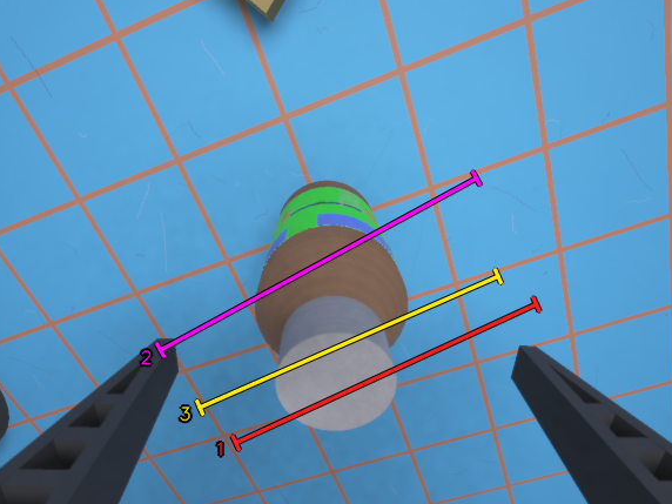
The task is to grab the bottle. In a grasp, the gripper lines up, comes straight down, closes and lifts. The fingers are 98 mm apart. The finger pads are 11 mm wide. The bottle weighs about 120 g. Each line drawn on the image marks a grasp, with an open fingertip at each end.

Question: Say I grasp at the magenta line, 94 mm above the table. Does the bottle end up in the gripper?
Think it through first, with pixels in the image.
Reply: Open fingertips: (160, 350) and (476, 178)
Way in: clear.
The fingers overlap it by 24 mm from their tips.
They meet a corner or a slope.
That's too steep for friction to hold.
Answer: No
